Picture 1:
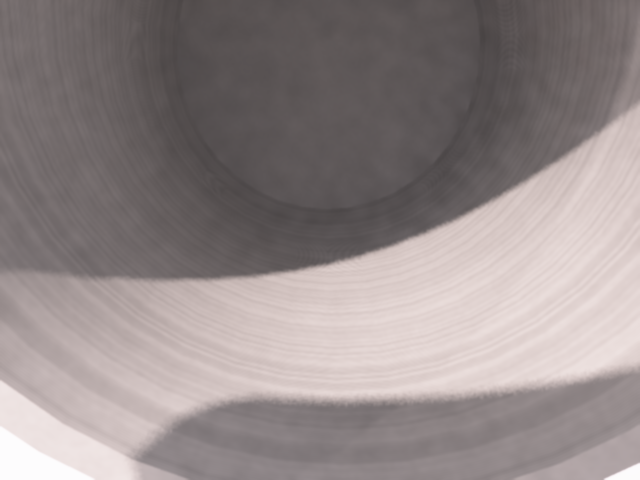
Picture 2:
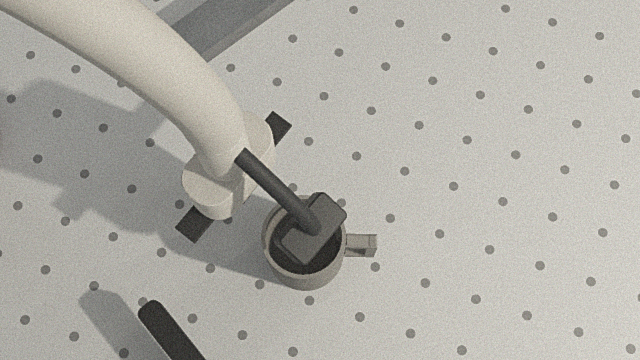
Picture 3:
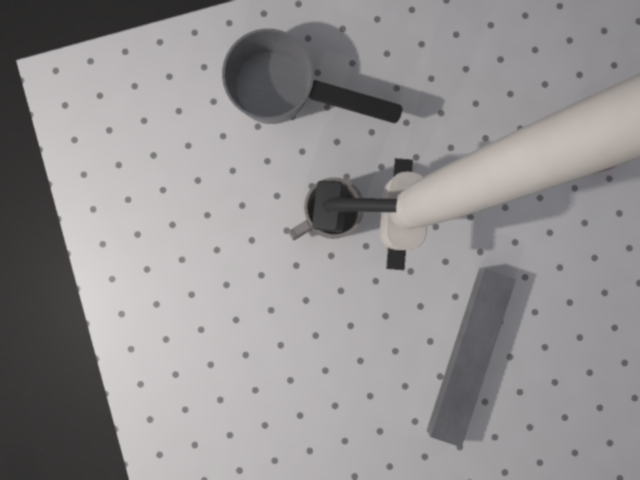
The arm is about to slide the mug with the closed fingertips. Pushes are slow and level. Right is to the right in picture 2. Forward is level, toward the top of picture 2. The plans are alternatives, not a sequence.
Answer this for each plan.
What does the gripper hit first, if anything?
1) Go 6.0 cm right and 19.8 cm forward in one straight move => Nothing
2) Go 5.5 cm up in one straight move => Nothing
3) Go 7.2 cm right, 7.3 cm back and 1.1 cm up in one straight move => The mug
